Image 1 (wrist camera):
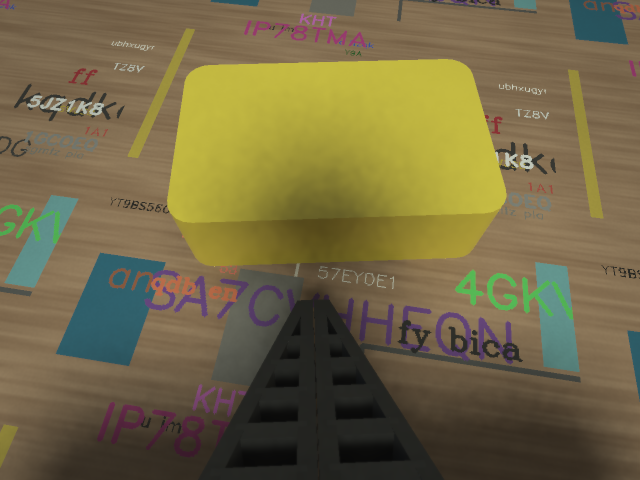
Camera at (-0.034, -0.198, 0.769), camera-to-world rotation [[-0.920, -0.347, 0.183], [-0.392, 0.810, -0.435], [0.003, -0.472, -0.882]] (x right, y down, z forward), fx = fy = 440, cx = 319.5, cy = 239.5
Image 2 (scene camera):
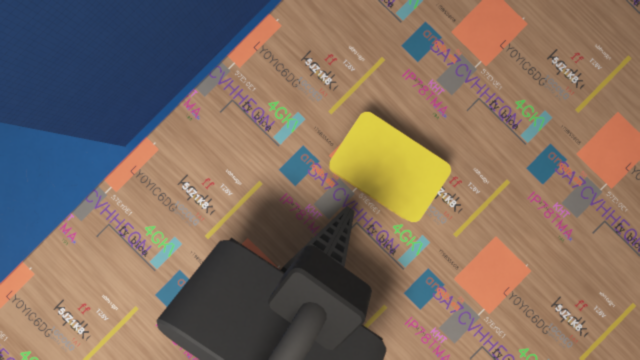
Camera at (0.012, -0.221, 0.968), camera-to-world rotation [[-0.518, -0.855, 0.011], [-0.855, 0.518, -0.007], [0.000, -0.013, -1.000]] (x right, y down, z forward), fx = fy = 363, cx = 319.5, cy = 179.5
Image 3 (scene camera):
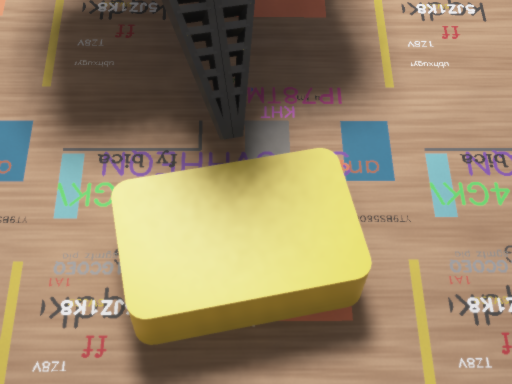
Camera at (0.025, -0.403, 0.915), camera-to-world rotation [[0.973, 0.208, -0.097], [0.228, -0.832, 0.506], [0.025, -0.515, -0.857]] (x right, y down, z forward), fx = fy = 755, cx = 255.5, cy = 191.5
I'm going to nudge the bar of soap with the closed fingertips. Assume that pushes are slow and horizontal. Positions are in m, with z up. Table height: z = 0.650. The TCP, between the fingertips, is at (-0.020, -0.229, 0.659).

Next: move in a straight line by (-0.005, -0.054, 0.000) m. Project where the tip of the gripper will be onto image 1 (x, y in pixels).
(398, 174)

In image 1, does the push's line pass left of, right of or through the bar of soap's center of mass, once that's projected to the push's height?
Right of it

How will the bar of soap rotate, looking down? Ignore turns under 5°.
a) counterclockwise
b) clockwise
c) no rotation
a
